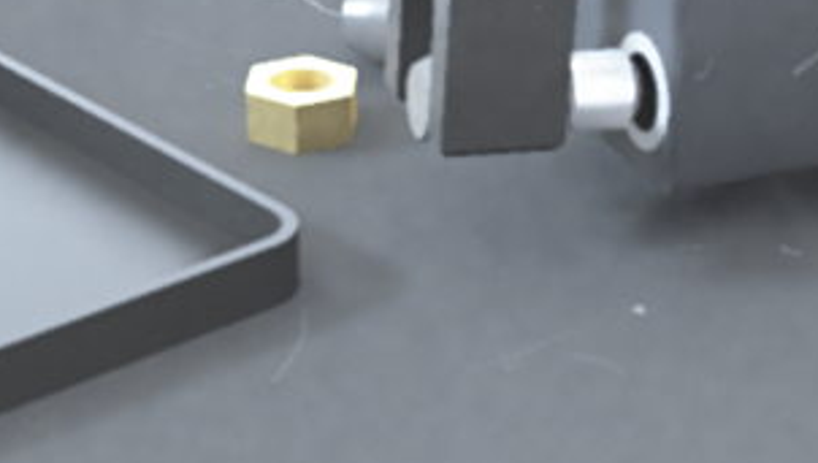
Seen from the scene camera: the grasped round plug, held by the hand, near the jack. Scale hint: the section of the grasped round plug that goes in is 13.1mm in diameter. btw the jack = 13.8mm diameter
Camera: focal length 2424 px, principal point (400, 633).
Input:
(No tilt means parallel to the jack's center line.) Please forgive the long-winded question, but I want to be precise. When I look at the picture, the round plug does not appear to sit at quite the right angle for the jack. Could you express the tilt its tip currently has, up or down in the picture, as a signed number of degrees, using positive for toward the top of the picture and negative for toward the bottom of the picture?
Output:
-5.3°
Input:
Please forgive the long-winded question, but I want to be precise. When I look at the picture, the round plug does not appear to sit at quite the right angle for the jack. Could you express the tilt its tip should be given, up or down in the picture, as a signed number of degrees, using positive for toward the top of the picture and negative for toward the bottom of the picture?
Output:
+5.3°
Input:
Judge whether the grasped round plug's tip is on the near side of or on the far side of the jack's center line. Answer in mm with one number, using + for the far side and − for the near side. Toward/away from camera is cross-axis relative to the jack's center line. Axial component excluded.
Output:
+2.9
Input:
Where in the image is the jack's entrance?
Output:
(641, 91)
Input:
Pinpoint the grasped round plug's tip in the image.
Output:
(630, 88)
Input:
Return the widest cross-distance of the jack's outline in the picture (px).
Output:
83
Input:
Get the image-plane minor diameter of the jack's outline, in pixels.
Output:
35
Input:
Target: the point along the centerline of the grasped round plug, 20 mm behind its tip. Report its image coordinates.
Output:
(519, 95)
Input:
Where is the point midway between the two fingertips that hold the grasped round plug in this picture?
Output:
(472, 120)
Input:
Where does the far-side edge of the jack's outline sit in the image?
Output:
(624, 94)
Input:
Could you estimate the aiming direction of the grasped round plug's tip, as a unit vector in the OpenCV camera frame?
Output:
[0.96, -0.11, 0.26]
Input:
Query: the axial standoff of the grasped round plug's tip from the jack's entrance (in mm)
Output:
0.7
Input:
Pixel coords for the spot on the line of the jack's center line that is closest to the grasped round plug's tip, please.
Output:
(638, 92)
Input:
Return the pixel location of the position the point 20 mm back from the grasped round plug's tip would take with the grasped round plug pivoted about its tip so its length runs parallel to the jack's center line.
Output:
(522, 106)
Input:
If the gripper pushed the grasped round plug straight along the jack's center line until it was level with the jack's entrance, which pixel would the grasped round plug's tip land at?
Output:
(633, 88)
